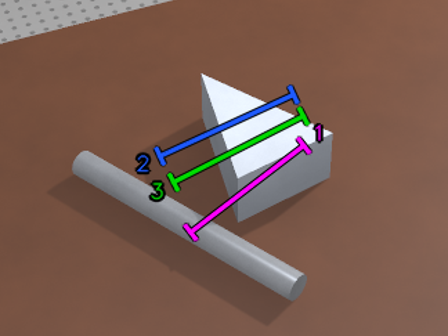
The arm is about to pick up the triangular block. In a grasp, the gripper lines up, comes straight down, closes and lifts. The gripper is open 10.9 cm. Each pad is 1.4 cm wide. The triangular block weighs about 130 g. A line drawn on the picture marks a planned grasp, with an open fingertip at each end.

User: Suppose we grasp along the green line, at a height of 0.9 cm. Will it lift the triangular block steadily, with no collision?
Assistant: Yes.
